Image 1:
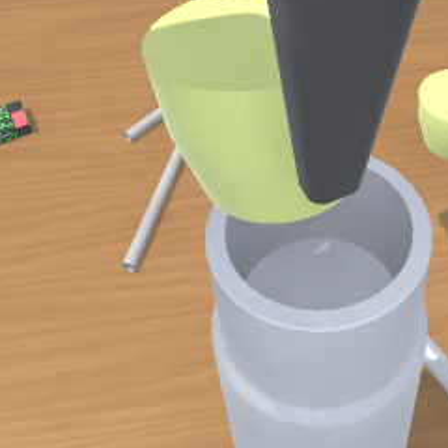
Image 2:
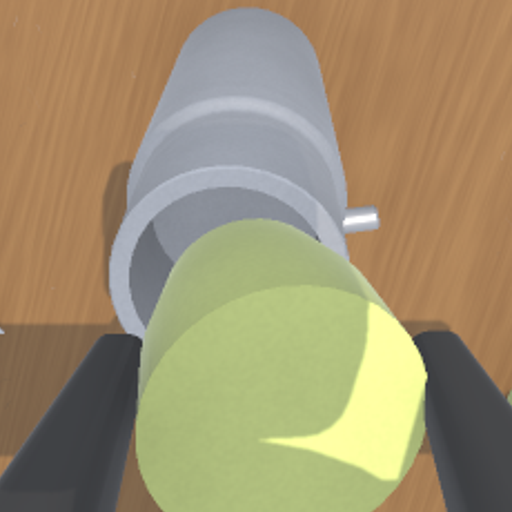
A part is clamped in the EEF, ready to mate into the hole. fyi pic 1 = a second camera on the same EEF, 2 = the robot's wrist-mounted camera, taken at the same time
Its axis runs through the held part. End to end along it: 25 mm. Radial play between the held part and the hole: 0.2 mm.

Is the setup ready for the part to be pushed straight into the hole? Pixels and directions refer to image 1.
No. Swing the part's rear end 4 degrees right and 10 degrees towards the camera, pivoting on its leading end. Move the part 5.7 mm right and 1.5 mm towards the camera. Then slide it straight in.
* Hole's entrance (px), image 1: [318, 225]
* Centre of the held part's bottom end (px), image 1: [282, 169]
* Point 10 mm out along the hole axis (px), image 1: [318, 187]
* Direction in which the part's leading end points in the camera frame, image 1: [0.08, 0.85, 0.52]
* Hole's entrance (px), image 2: [229, 281]
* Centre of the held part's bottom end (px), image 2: [250, 299]
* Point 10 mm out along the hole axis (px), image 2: [226, 317]
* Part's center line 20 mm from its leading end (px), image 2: [277, 393]
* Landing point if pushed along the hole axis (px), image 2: [251, 254]
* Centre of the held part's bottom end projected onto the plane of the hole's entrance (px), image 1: [285, 220]
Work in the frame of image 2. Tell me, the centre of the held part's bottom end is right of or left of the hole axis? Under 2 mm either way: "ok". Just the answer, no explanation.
Right
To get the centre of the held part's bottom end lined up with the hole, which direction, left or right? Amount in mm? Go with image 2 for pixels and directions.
Left, 3.3 mm
